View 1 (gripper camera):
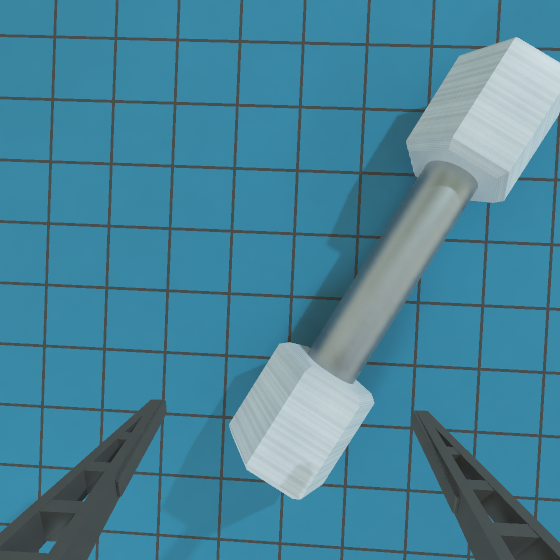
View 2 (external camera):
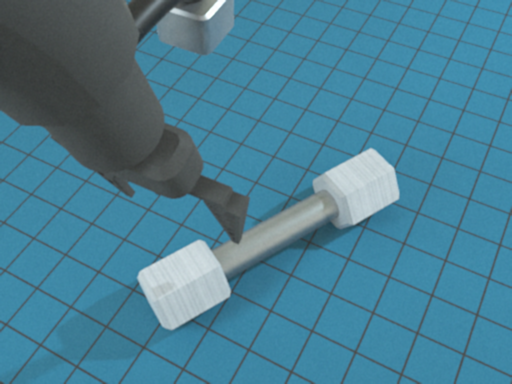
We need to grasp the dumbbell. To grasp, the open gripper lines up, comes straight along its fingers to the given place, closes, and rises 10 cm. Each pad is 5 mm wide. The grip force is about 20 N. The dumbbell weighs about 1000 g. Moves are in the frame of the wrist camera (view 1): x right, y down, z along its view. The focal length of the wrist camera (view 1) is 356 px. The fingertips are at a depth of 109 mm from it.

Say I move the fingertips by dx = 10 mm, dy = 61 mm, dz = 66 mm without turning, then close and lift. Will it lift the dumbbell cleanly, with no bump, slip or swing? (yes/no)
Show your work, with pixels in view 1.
Open fingertips: (229, 483) and (382, 490)
Their height above the table: 9 mm
Way in: clear.
Between the pads: nothing. They close 10 mm to the side of it.
Answer: no

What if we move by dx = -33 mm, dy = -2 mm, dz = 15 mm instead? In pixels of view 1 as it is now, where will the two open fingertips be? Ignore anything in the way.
(86, 384) and (300, 393)

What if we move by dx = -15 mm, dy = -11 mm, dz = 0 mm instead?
(118, 369) and (361, 379)

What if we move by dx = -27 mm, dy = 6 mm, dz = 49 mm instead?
(140, 380) and (309, 387)

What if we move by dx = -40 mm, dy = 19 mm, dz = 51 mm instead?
(113, 408) and (278, 416)

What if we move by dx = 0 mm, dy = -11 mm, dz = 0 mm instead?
(166, 370) and (410, 380)

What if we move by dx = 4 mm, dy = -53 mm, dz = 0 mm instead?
(180, 234) and (425, 240)

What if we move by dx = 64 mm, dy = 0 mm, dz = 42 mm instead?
(347, 371) and (526, 378)

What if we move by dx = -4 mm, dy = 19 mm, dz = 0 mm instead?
(155, 467) and (399, 479)
